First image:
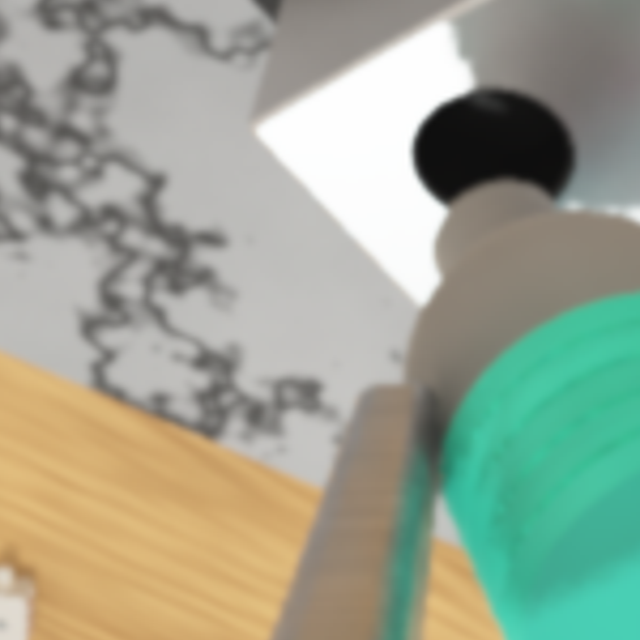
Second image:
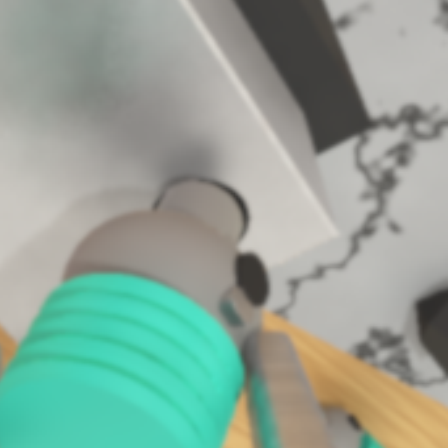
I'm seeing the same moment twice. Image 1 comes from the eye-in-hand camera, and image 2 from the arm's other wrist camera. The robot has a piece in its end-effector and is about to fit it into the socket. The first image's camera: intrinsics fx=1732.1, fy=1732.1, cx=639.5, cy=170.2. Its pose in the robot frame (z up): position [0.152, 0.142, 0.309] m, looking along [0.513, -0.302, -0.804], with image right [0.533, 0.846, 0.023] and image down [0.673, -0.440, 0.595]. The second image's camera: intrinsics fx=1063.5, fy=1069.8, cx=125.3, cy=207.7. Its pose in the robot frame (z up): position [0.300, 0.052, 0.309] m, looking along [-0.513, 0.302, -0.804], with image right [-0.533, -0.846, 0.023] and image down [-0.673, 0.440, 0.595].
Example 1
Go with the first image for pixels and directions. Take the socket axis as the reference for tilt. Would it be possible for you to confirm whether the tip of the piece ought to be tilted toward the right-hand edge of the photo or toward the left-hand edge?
It ought to be tilted toward the right-hand edge.

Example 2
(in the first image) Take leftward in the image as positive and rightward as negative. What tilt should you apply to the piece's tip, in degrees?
-20°

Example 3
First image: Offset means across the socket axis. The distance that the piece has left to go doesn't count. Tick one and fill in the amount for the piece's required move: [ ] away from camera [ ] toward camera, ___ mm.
Toward camera, 4.7 mm

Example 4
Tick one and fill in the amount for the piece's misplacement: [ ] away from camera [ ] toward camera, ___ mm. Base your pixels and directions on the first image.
Away from camera, 4.7 mm

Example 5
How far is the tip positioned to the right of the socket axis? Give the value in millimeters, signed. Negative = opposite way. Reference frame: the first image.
0.7

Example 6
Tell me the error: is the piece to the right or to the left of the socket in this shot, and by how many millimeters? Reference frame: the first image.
To the right, 0.7 millimeters

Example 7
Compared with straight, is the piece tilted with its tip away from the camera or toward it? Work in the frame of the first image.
It's tilted with its tip away from the camera.

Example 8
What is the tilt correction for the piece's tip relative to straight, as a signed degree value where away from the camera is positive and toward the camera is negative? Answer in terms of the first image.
-6°

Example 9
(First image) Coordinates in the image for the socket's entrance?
[492, 157]

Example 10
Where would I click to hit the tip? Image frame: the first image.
[494, 237]

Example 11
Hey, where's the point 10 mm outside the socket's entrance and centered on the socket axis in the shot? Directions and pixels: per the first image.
[486, 232]

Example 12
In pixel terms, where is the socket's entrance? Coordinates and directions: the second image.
[199, 221]

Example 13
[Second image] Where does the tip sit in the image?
[202, 213]

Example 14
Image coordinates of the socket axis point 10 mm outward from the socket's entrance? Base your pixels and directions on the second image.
[205, 267]

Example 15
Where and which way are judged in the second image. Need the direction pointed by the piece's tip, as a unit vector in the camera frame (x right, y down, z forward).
[0.33, -0.61, 0.72]

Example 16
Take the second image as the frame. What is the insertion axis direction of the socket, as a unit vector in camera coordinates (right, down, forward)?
[-0.02, -0.59, 0.80]

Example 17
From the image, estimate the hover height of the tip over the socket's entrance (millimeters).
4.7

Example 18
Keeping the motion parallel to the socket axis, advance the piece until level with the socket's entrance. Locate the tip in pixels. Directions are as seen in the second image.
[199, 193]

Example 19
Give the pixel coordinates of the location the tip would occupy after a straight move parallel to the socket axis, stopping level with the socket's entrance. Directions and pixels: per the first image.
[497, 202]

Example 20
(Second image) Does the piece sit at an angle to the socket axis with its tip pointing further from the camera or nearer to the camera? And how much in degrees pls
0°
